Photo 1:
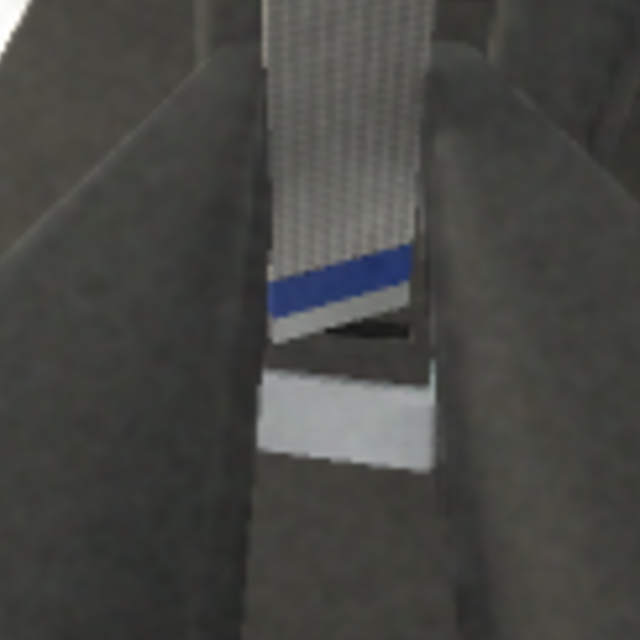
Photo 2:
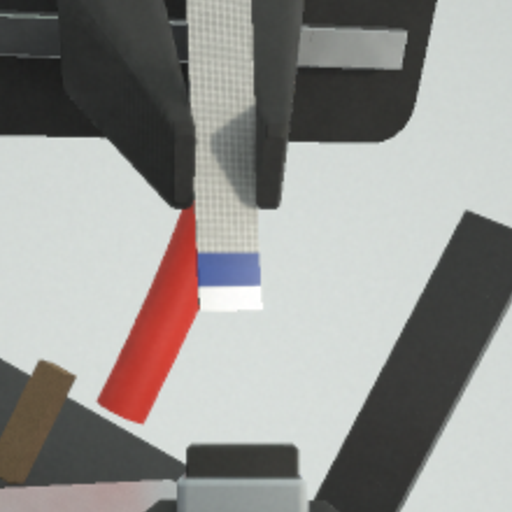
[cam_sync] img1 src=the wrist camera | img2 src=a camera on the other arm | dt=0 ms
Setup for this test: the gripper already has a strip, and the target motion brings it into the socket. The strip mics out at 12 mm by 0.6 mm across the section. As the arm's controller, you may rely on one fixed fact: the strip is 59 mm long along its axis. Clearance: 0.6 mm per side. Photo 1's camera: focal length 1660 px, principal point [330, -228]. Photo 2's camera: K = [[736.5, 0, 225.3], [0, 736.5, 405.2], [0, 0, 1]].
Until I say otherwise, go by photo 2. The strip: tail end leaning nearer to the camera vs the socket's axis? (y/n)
yes
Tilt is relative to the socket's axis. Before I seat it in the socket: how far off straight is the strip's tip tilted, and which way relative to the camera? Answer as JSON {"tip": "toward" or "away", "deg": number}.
{"tip": "away", "deg": 4.2}
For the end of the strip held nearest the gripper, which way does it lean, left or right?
left
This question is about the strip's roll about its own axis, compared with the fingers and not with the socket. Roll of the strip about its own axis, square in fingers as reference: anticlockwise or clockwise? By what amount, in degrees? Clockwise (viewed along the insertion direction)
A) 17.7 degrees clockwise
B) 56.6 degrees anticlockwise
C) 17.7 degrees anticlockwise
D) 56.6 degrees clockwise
C
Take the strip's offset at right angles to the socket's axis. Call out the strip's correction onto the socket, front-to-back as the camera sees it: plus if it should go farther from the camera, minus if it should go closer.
-10.1 mm
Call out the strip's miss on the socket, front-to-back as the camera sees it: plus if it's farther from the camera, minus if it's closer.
+10.1 mm
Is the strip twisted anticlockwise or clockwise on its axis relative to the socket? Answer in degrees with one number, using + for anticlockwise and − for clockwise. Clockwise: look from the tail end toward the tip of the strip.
25.7
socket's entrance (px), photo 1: [342, 324]
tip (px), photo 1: [339, 321]
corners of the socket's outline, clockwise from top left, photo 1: [278, 308], [409, 323], [407, 341], [275, 325]
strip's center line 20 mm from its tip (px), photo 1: [344, 191]
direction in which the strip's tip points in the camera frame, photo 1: [-0.01, 0.73, 0.68]
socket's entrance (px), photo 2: [241, 445]
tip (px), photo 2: [230, 310]
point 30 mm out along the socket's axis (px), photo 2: [241, 260]
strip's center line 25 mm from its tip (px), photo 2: [225, 163]
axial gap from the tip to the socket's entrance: 22.9 mm
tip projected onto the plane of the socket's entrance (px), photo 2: [230, 440]
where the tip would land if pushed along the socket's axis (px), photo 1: [346, 426]
